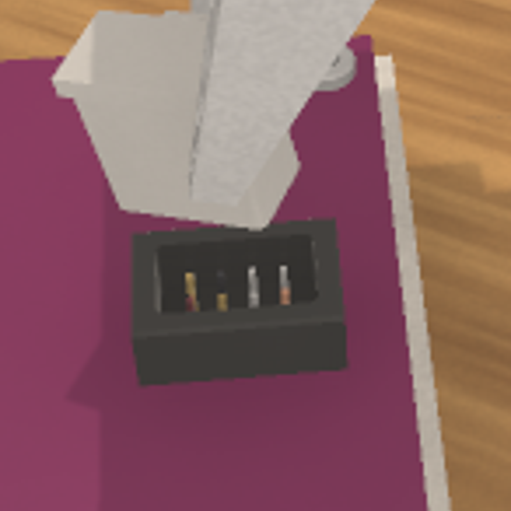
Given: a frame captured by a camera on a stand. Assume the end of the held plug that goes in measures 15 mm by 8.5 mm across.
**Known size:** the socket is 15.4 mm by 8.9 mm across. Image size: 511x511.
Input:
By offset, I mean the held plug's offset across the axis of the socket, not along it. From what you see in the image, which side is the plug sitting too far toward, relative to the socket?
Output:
The left
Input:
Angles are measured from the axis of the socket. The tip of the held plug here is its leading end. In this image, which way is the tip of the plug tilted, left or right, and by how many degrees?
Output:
Right, 10.5 degrees
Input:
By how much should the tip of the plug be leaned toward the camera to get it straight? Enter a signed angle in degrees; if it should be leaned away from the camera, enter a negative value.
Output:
-2.5°
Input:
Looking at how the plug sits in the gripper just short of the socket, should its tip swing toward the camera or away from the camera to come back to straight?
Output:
Its tip should swing 2.5° away from the camera.
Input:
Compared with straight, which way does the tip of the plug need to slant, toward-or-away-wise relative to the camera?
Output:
Away from the camera
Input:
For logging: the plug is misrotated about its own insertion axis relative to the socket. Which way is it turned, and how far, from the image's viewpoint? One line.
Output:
clockwise 26.4 degrees
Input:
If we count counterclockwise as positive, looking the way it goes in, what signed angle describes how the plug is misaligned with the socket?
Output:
-26.4°
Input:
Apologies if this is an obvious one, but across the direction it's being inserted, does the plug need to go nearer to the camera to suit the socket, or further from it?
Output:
further
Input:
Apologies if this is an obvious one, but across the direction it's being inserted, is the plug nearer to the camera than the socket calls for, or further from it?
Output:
nearer
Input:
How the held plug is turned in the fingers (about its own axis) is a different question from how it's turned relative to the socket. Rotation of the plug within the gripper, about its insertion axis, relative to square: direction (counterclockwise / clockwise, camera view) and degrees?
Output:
clockwise, 26.2°
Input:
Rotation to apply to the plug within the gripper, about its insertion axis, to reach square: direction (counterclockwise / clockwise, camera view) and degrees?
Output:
counterclockwise, 26.2°
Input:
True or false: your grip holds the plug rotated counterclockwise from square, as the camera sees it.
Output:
False
